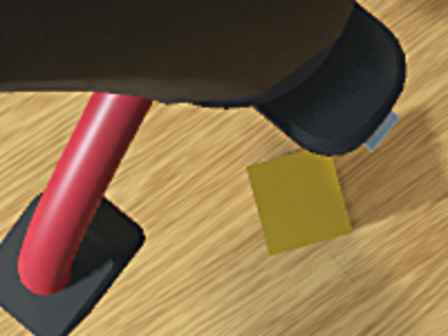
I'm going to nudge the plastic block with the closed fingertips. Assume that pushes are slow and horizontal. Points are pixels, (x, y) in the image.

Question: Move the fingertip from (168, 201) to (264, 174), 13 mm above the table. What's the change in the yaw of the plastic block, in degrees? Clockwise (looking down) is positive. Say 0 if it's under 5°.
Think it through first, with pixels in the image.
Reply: In the image, it goes mostly right.
The center of mass is at (300, 199).
The push's line passes above the center of mass.
Pushing right, above the center of mass, turns it clockwise.
Answer: 23
